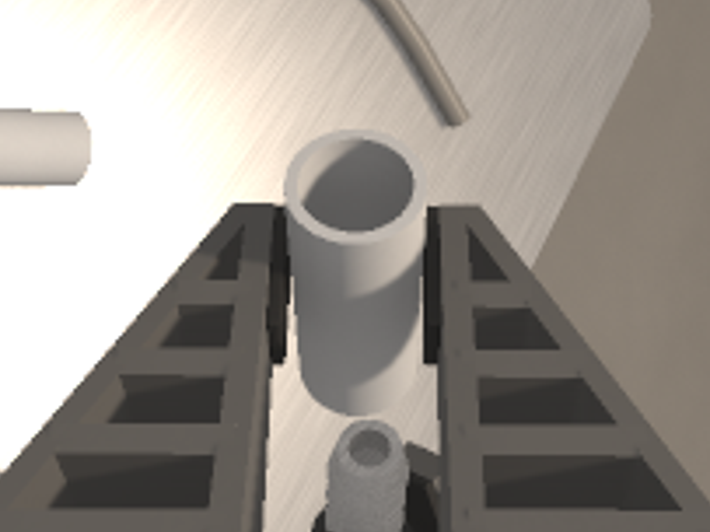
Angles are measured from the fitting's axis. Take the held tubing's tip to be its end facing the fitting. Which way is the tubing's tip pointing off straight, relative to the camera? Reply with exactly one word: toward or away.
away

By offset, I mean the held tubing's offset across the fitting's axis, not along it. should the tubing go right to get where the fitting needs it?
yes

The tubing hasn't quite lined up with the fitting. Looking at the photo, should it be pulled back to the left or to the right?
It should be pulled back to the right.

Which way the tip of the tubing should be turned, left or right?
It should be turned to the left.

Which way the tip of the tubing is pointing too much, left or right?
It points too much to the right.

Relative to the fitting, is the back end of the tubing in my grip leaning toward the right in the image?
No
